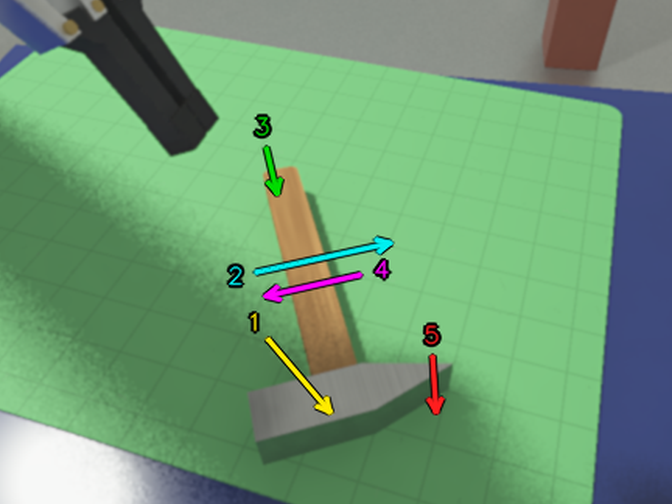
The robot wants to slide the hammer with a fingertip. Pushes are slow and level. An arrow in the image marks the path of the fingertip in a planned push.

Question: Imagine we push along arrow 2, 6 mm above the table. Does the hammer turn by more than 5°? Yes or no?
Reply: Yes
